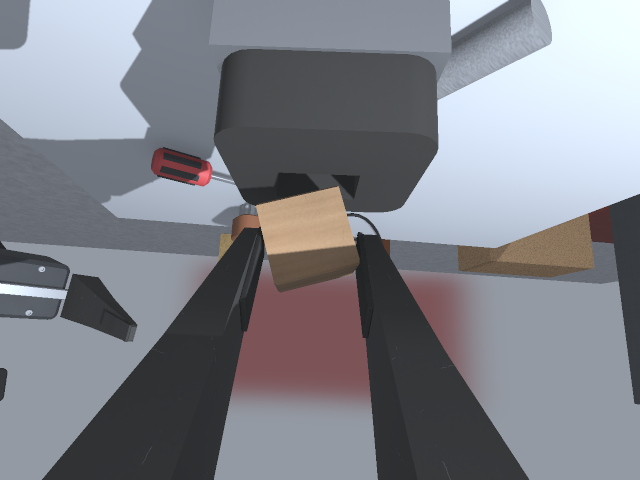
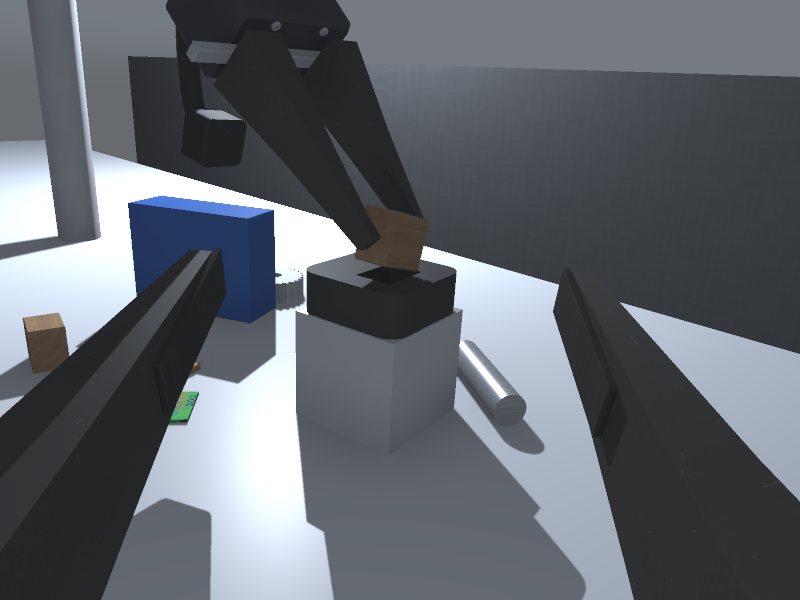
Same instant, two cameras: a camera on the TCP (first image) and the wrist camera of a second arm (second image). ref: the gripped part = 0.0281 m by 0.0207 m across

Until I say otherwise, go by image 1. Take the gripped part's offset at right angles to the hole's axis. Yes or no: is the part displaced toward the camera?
No
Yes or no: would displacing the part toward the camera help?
Yes
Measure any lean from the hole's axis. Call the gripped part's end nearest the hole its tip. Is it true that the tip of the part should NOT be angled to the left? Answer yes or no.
yes
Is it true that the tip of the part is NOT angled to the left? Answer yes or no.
no
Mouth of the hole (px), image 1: [315, 186]
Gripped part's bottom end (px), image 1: [297, 204]
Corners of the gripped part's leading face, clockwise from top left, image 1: [257, 203], [336, 185], [332, 205], [263, 221]
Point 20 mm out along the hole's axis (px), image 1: [312, 241]
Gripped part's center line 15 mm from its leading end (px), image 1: [308, 244]
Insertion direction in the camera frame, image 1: [0.04, -0.97, 0.22]
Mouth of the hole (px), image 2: [389, 273]
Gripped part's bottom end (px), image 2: [386, 265]
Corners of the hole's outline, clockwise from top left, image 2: [355, 274], [389, 263], [422, 271], [389, 284]
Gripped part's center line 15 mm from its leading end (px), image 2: [392, 236]
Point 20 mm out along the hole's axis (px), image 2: [391, 236]
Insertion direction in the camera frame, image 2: [-0.05, 0.94, 0.33]
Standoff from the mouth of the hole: 6 mm
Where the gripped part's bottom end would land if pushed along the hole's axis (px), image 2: [385, 276]
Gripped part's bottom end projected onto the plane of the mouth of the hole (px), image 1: [298, 188]
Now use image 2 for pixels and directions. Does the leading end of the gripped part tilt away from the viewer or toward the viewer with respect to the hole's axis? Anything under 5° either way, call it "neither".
Toward
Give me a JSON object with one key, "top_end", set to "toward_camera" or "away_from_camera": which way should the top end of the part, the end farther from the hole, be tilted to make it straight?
{"top_end": "toward_camera"}
